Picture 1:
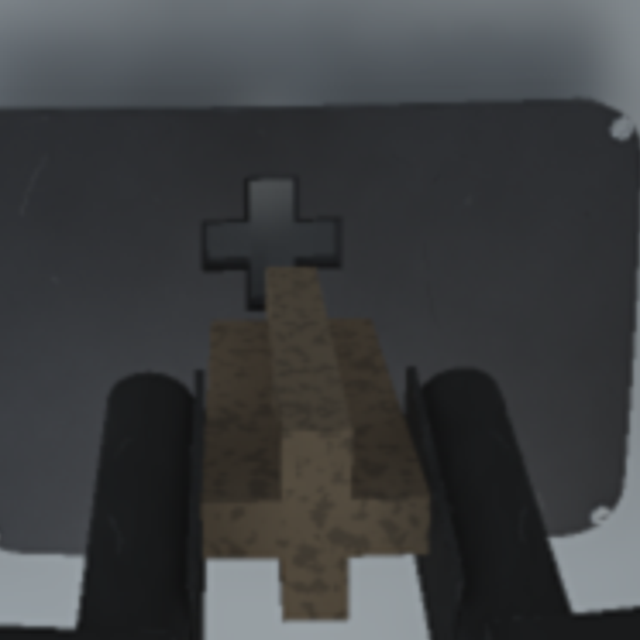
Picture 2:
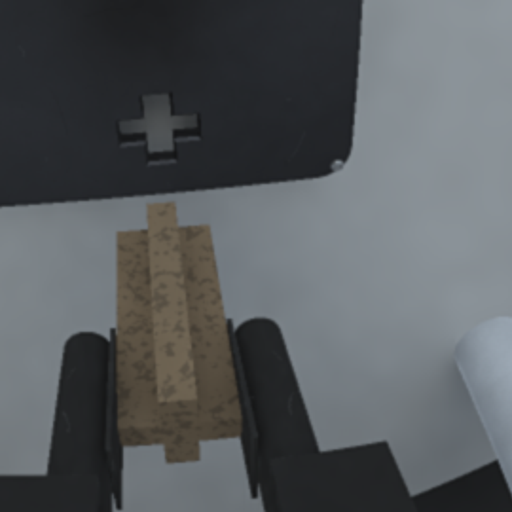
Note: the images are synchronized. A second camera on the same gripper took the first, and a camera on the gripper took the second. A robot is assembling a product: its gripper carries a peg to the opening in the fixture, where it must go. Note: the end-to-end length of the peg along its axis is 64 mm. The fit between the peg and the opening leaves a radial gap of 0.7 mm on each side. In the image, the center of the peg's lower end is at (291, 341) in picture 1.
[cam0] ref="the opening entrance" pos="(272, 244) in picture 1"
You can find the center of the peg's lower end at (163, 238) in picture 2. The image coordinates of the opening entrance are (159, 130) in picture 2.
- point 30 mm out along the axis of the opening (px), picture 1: (277, 288)
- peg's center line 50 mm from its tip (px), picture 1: (309, 476)
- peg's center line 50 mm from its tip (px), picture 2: (176, 382)
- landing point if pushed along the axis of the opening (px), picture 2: (154, 129)
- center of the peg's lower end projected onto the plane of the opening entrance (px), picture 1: (279, 246)

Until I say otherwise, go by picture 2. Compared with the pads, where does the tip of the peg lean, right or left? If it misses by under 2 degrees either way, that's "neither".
neither

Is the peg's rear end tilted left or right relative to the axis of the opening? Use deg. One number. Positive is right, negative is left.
0

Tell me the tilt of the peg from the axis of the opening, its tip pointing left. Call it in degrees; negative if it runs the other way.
0

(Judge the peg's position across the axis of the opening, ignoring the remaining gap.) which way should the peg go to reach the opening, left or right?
right

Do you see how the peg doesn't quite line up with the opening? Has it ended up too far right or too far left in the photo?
It's ended up too far left.

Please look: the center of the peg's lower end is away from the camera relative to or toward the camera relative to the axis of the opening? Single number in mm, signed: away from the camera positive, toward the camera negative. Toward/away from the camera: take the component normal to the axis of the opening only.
0

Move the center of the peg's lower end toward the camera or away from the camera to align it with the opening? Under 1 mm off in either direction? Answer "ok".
ok

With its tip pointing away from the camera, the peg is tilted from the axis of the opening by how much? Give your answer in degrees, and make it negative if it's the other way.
0
